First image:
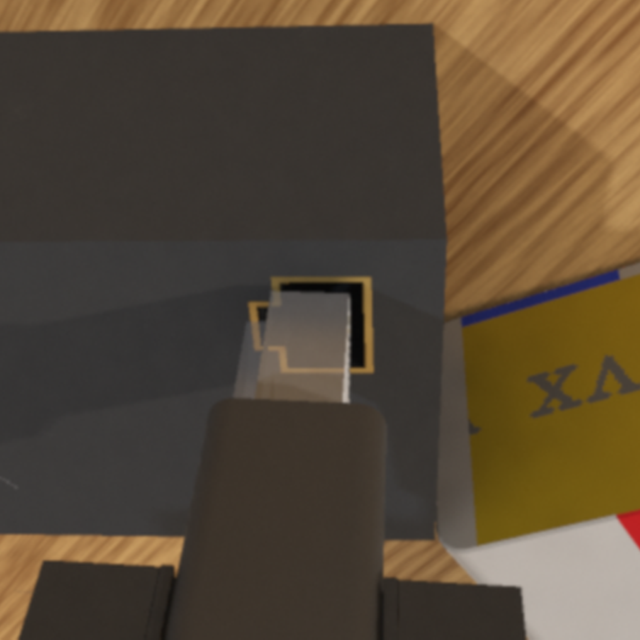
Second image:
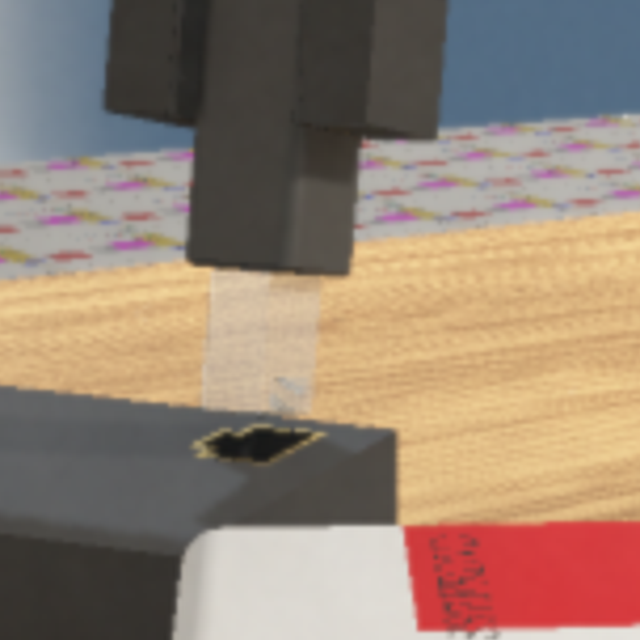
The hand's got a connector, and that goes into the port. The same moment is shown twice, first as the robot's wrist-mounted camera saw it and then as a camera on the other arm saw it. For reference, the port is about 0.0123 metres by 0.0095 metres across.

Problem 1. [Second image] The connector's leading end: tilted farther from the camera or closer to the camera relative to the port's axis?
closer

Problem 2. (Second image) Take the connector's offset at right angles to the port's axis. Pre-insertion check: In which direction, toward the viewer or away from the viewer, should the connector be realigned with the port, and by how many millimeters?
Toward the viewer, 2 mm

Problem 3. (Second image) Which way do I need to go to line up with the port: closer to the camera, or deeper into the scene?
Closer to the camera.

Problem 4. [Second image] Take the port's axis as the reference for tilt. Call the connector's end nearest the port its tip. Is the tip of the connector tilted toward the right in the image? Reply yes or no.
no

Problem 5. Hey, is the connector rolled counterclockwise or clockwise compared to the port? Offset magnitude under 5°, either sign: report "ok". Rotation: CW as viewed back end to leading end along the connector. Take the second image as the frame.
ok

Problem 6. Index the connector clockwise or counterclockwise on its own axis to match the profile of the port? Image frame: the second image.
counterclockwise

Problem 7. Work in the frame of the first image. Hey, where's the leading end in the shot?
[311, 344]

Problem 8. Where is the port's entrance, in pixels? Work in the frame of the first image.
[324, 326]

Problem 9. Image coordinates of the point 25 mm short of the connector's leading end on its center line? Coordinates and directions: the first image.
[287, 579]

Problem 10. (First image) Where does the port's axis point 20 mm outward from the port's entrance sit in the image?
[317, 532]

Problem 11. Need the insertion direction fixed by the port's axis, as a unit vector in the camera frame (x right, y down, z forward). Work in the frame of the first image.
[0.05, -0.68, 0.73]

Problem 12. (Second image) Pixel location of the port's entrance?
[260, 444]

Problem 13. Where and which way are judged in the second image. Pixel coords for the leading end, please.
[257, 413]

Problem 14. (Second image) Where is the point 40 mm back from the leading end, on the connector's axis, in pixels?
[287, 36]

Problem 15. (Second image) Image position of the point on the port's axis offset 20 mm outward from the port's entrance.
[260, 258]

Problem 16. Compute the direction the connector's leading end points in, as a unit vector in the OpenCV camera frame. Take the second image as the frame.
[-0.07, 1.00, -0.02]

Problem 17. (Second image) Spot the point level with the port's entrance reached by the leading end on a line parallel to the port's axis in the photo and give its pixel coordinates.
[257, 440]

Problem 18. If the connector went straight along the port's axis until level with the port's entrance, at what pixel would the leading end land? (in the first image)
[312, 317]

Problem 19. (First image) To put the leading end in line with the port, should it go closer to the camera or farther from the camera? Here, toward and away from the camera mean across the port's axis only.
farther

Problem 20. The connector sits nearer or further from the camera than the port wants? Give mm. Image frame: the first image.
Nearer, 1 mm.
